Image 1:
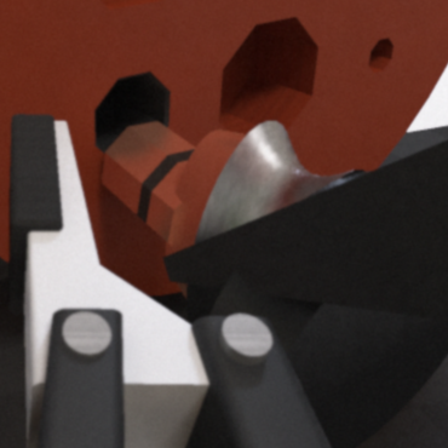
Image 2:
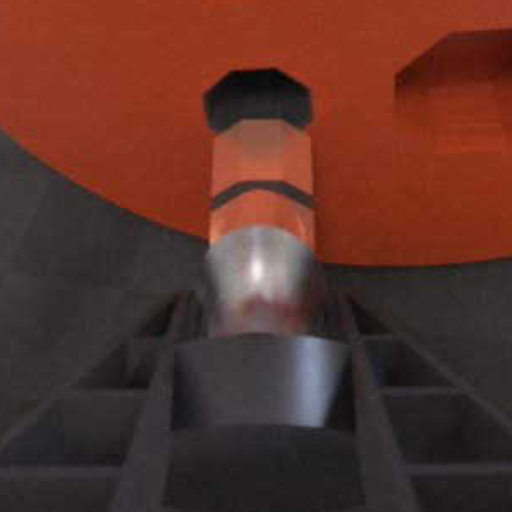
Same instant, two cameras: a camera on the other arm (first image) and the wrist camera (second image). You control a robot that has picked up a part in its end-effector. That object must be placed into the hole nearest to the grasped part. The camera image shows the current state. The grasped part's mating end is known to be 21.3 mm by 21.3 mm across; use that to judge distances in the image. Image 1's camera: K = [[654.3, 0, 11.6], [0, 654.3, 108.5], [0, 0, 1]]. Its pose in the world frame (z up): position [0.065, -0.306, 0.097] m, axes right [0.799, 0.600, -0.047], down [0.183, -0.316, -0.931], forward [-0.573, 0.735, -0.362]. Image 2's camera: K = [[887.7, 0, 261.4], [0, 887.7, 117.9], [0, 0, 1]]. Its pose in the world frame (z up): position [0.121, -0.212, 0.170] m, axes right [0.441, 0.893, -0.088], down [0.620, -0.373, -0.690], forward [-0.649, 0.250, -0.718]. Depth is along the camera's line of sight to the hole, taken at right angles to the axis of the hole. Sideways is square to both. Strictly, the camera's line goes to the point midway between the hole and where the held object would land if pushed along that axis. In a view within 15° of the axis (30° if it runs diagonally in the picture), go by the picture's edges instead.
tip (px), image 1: (135, 158)
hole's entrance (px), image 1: (133, 118)
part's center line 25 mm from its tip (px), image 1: (199, 209)
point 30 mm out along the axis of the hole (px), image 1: (215, 161)
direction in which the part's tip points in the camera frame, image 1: [-0.44, -0.41, 0.80]
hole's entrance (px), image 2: (258, 108)
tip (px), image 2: (262, 146)
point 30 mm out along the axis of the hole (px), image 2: (257, 218)
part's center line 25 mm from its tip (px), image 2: (262, 243)
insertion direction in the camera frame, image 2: [0.00, -0.72, 0.69]
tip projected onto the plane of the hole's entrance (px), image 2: (262, 142)
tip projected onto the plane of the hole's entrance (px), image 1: (132, 156)
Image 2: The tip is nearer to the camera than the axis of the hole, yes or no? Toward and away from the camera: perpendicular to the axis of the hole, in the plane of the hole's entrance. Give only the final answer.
no
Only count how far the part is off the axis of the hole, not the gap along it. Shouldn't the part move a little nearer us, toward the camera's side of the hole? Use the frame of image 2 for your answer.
Yes
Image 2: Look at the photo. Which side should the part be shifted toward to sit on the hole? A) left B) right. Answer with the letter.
A
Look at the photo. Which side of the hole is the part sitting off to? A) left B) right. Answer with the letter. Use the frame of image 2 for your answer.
B
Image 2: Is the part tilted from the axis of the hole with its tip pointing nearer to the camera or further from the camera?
nearer
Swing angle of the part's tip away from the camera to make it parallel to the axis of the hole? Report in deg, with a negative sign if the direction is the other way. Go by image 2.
7
